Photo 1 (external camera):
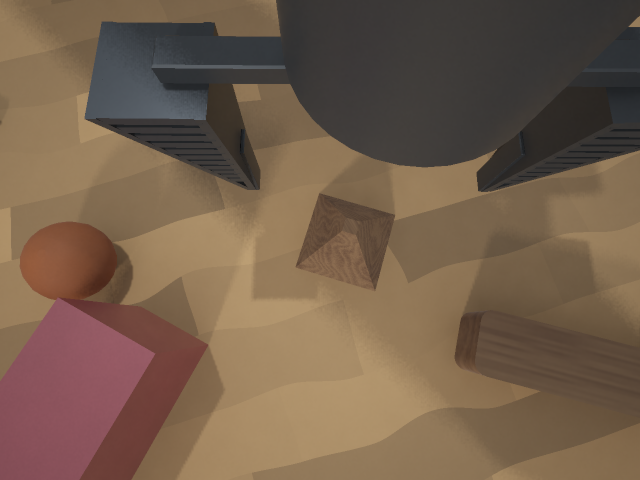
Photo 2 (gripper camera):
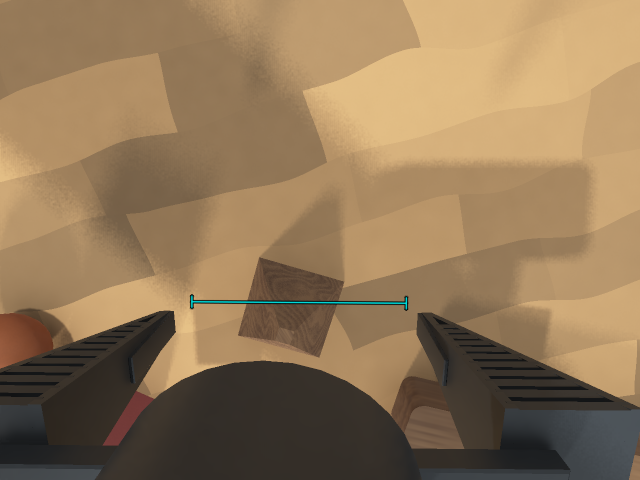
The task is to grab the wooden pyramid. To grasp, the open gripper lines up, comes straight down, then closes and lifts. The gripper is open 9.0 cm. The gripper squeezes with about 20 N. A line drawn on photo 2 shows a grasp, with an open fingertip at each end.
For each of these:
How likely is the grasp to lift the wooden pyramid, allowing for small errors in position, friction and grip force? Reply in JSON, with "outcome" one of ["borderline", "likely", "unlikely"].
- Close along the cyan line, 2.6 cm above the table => {"outcome": "unlikely"}
